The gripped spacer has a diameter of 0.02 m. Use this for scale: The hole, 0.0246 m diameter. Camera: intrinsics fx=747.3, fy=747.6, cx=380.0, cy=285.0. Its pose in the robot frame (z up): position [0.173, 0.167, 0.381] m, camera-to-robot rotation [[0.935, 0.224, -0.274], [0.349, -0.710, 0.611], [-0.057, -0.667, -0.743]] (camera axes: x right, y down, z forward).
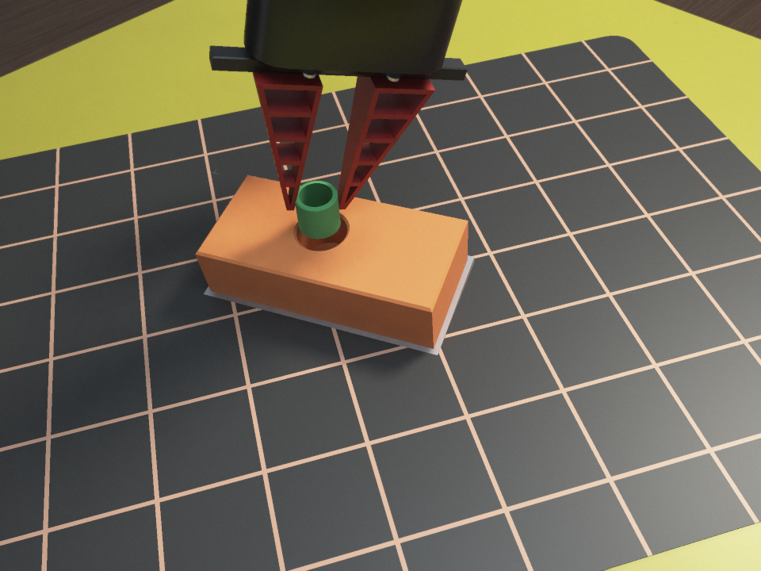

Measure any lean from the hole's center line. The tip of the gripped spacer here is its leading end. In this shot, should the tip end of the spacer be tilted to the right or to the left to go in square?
It should be tilted to the right.

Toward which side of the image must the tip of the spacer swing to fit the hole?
Right

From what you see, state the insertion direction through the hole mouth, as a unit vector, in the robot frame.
[0.00, 0.07, -1.00]

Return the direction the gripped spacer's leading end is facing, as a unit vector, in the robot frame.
[-0.04, 0.04, -1.00]

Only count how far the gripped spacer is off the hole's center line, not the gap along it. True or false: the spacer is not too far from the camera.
False

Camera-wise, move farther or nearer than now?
Nearer

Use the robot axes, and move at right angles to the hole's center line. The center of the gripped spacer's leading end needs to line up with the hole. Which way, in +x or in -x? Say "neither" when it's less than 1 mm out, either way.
+x

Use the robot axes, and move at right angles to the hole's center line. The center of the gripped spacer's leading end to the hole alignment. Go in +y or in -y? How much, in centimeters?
0.16 cm -y

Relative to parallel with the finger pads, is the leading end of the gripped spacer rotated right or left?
right
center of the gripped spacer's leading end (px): (319,223)
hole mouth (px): (321,229)
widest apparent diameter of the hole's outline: 51 px
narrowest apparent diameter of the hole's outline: 37 px
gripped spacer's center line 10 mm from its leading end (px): (317,208)
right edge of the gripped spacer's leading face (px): (340,220)
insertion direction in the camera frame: [0.08, 0.62, 0.78]
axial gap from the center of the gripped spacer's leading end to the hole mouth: 0.24 cm
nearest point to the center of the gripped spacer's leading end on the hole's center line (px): (320,226)
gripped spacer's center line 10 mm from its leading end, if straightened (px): (316,208)
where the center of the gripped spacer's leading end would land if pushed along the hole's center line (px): (320,226)
